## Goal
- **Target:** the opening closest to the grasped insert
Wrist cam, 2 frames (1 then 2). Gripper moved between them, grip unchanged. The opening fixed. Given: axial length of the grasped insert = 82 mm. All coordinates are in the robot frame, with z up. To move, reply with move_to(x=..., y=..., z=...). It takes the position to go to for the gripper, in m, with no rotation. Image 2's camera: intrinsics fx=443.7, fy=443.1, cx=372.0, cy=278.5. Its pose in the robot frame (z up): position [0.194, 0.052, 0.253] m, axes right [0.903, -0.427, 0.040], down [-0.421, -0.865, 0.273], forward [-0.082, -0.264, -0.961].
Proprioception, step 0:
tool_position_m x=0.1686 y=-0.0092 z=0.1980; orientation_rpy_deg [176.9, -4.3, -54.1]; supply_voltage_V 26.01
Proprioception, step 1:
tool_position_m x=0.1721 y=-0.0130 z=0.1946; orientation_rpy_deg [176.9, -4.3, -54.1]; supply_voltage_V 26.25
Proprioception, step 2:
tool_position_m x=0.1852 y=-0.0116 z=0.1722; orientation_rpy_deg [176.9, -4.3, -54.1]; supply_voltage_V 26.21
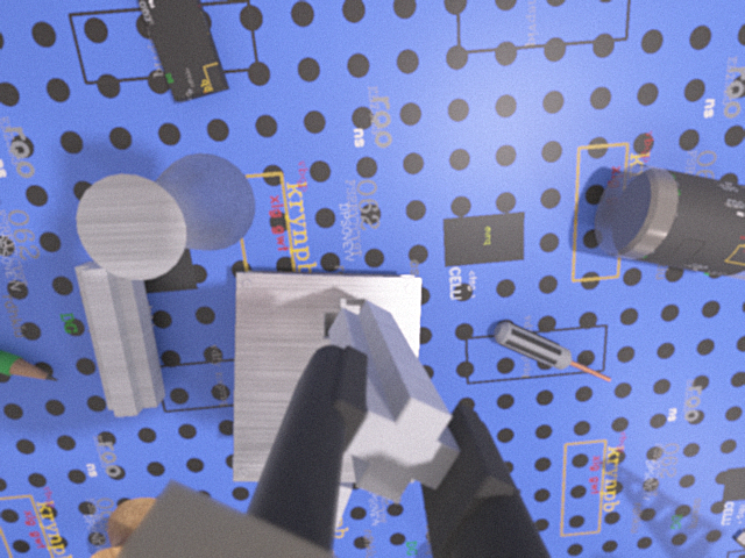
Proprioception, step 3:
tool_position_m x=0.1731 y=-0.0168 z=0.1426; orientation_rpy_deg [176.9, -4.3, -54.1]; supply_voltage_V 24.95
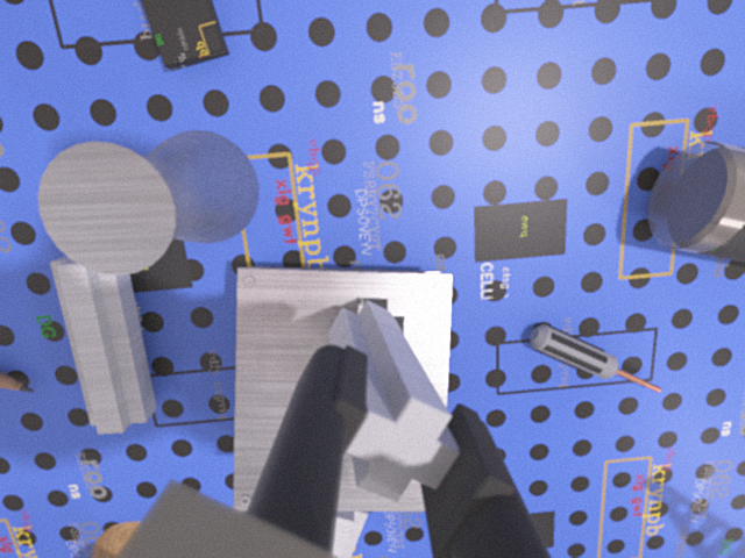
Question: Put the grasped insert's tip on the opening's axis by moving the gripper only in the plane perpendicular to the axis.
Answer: move_to(x=0.1766, y=-0.0181, z=0.1425)
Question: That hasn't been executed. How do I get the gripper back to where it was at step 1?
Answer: move_to(x=0.1721, y=-0.0130, z=0.1946)
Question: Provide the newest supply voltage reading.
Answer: 24.95 V
